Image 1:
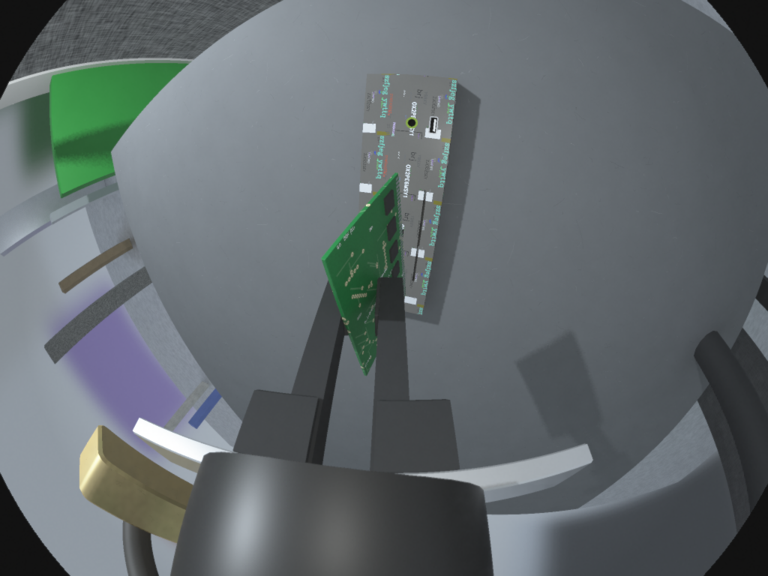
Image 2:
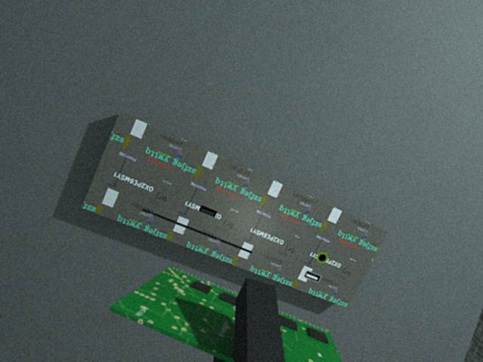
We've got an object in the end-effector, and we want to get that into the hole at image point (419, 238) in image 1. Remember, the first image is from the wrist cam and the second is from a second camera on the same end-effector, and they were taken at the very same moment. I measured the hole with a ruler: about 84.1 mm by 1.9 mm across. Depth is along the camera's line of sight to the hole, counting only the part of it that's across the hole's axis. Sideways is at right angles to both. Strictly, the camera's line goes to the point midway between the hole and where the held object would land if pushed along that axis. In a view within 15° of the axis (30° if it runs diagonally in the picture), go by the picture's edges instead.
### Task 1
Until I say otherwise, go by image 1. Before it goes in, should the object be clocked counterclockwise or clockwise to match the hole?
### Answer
clockwise

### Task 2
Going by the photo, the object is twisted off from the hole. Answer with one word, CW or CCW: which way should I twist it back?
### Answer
CW

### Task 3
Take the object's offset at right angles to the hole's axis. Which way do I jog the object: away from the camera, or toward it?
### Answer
away

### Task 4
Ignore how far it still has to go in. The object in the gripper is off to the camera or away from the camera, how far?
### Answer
To the camera, 24.5 mm.

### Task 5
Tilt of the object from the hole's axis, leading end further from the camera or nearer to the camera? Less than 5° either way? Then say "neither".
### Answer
Nearer

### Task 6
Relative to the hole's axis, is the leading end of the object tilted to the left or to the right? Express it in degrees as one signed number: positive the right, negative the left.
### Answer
1
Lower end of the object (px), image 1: (401, 243)
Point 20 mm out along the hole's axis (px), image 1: (415, 247)
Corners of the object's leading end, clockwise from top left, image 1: (395, 176), (398, 176), (405, 291), (403, 290)
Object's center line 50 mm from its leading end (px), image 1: (362, 312)
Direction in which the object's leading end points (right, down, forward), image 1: [0.38, -0.70, 0.60]
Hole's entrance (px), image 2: (198, 231)
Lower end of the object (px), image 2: (248, 298)
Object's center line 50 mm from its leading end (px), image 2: (235, 343)
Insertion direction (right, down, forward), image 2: [-0.13, -0.19, 0.97]
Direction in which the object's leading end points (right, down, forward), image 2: [0.10, 0.03, 0.99]
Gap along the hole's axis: 76.4 mm
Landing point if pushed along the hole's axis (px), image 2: (232, 243)
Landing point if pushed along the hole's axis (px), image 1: (422, 209)

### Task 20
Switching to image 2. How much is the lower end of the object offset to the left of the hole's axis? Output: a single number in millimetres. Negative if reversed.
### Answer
-22.6

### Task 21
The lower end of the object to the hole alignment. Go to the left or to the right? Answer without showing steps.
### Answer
Left

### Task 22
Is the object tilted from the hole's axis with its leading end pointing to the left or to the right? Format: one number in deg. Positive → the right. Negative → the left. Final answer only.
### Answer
11

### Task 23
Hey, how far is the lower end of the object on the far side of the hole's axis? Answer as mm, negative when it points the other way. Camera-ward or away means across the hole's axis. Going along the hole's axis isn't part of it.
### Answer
13.0

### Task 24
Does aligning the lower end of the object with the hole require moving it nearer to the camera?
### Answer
Yes
